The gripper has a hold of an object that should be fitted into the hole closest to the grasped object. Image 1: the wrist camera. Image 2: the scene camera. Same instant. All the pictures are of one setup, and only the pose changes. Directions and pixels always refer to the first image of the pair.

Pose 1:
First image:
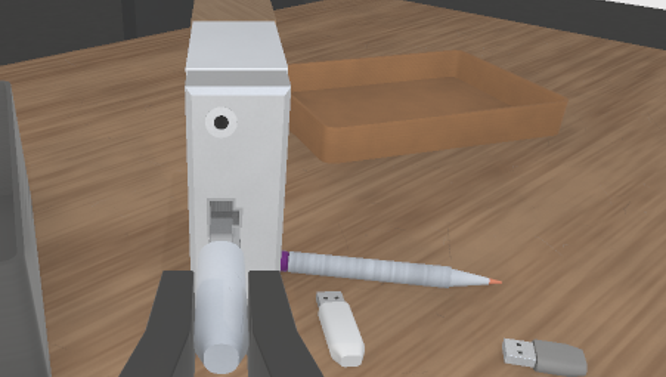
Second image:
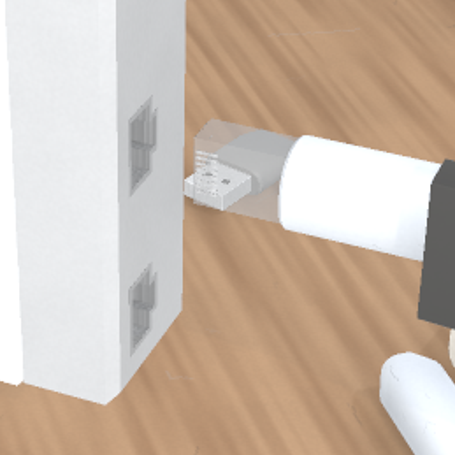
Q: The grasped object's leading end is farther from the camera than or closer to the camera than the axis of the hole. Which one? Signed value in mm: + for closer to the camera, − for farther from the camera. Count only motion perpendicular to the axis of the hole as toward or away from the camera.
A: 0.0
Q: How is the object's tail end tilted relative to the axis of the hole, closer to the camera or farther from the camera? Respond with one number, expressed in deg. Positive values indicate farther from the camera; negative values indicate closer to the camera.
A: 0
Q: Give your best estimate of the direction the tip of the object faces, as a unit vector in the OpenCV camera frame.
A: [0.00, -0.55, 0.83]

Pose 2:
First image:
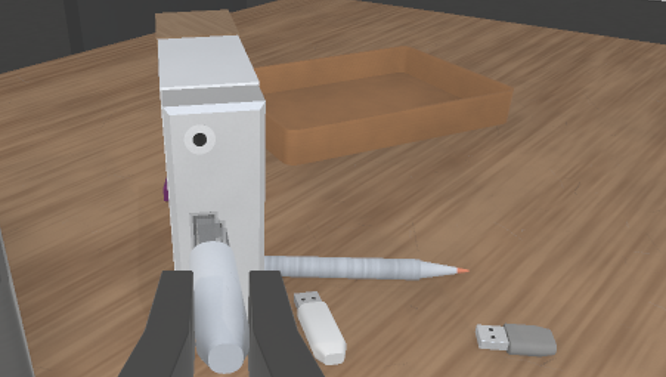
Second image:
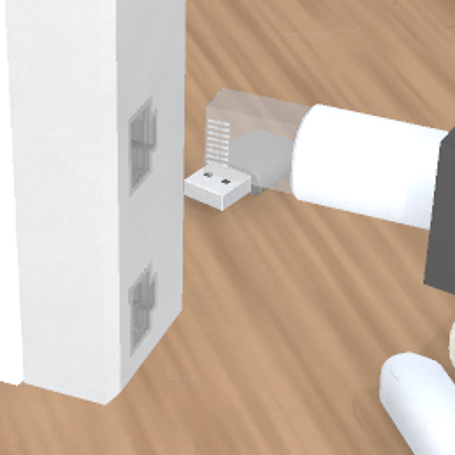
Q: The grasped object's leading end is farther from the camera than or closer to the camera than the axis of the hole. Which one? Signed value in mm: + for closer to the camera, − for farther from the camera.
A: +5.4
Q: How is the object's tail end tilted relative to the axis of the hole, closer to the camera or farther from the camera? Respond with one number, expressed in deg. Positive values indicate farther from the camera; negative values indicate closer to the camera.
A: 0
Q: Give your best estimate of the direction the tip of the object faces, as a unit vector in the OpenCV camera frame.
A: [-0.09, -0.54, 0.83]

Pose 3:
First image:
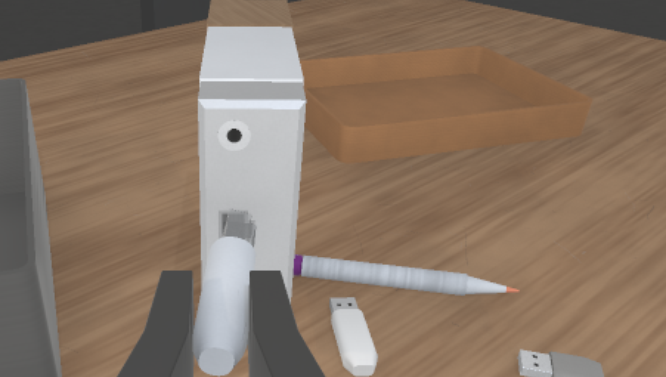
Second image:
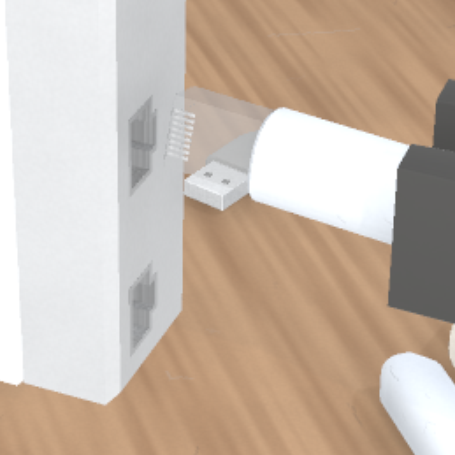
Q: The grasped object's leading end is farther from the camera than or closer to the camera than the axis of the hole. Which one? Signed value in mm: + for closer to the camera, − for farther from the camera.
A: +4.7
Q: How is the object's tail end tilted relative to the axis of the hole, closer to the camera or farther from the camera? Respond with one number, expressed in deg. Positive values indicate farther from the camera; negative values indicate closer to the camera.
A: +3
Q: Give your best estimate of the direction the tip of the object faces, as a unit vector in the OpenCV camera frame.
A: [0.10, -0.60, 0.79]

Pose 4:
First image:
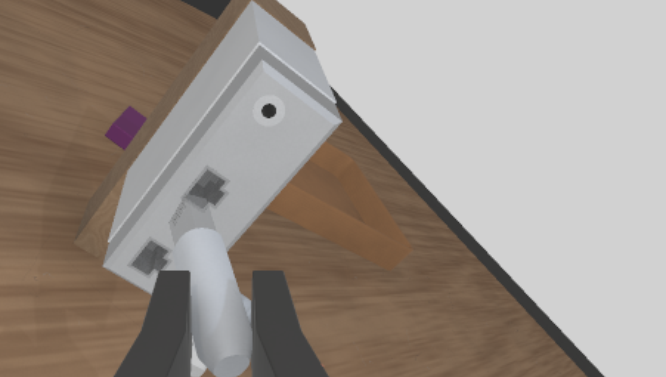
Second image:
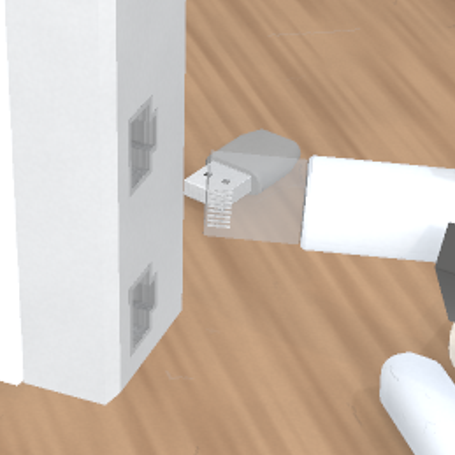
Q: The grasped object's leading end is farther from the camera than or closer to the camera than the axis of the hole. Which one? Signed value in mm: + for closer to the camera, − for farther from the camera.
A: -0.7
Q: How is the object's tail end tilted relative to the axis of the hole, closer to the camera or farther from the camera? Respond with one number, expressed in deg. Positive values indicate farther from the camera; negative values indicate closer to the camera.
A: +12
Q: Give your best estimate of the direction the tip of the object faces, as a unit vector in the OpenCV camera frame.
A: [-0.22, -0.71, 0.67]

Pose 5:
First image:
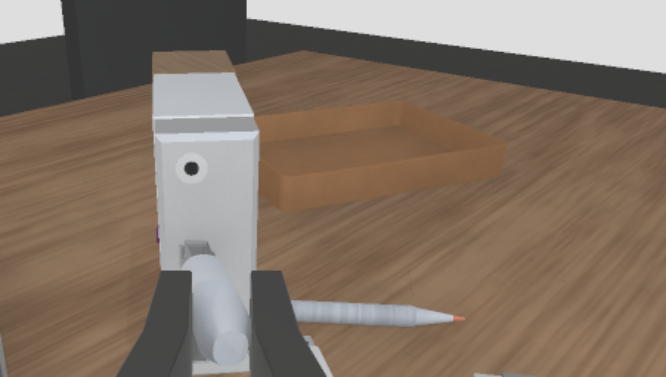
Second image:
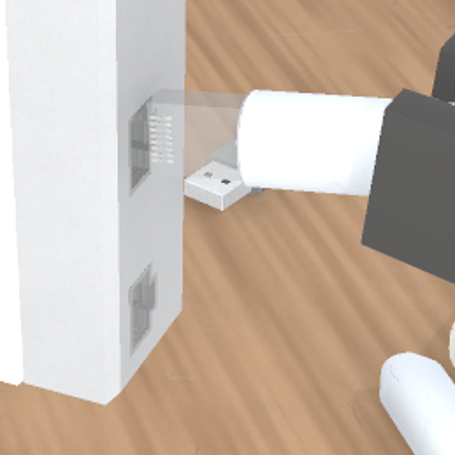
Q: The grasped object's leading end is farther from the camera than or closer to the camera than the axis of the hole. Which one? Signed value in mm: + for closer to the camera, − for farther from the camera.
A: +3.4
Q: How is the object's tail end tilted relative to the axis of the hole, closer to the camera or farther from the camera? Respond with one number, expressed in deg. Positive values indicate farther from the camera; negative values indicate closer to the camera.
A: -5
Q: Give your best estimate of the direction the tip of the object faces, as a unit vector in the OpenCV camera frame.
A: [-0.19, -0.38, 0.91]
